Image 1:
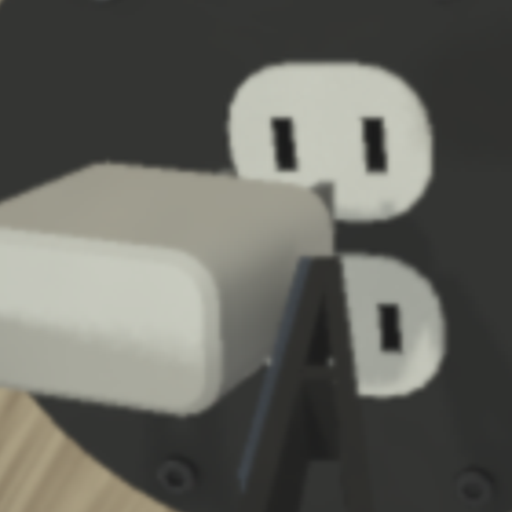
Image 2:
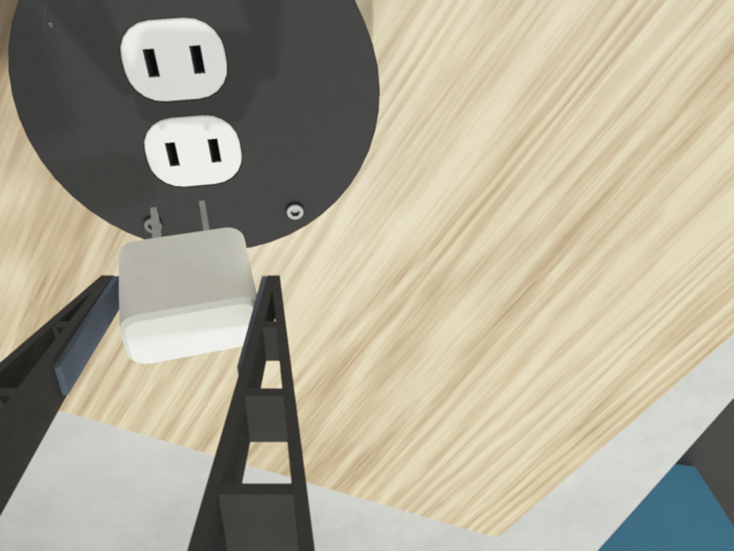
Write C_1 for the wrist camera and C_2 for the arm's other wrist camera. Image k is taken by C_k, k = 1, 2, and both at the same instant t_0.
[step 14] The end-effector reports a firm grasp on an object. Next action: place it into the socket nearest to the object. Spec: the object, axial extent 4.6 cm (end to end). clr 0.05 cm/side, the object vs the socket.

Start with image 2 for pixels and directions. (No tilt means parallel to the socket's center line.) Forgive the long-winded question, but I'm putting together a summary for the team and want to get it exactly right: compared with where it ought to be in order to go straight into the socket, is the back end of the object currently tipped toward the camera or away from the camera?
Away
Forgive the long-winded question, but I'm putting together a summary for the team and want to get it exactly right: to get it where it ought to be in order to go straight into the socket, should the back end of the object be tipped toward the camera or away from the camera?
Toward
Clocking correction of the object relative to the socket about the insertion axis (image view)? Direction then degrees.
CCW 2 deg
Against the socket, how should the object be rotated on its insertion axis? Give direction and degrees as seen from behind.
Anticlockwise 2°
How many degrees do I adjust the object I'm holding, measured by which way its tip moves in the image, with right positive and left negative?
10°
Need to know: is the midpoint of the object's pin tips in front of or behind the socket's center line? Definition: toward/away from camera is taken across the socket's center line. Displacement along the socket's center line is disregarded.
behind
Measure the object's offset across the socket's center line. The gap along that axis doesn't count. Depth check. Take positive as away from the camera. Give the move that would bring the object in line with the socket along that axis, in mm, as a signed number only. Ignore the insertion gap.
-4.1
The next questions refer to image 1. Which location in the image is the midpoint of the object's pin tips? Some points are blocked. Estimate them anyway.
[279, 200]
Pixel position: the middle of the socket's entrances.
[329, 144]
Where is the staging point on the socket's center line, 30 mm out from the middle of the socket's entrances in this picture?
[264, 229]
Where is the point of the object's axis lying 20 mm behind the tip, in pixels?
[198, 246]
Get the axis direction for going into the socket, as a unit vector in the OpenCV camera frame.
[0.13, -0.40, 0.91]
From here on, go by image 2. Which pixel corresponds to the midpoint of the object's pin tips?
[179, 212]
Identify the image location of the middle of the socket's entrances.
[193, 152]
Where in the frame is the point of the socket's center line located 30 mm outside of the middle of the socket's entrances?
[184, 201]
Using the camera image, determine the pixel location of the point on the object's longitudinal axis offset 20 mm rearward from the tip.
[185, 260]
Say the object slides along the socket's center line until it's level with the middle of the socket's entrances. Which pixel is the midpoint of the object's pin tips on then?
[188, 163]
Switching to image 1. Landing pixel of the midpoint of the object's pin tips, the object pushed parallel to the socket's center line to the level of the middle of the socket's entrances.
[341, 119]
